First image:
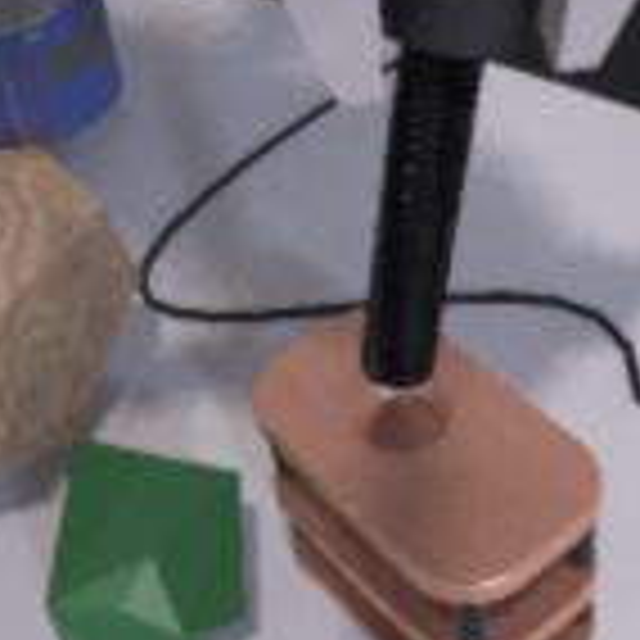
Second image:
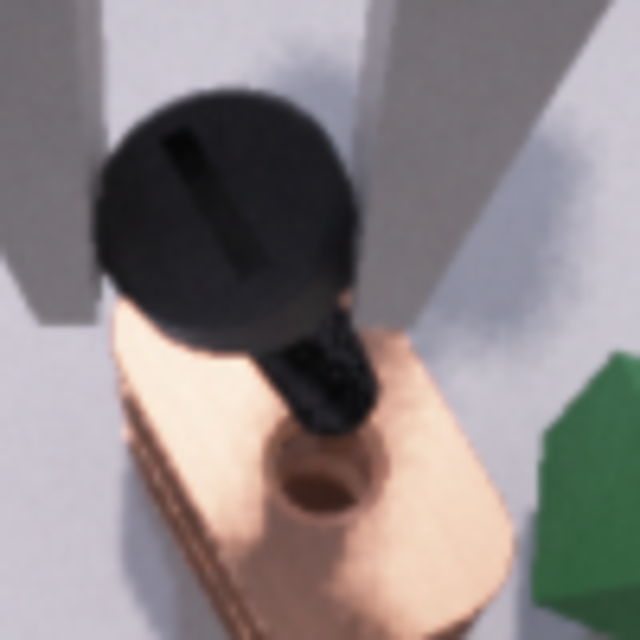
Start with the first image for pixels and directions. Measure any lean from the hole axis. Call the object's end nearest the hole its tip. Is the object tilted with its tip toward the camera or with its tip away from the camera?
It's tilted 6° with its tip toward the camera.
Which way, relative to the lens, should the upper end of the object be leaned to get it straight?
Toward the lens
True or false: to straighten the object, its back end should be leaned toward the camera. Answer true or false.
true
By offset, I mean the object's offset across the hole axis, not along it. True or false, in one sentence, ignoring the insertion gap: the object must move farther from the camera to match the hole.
True, it must move farther from the camera.
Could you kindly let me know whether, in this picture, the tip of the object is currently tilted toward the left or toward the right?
The tip is tilted toward the left.
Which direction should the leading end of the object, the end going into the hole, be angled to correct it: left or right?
right
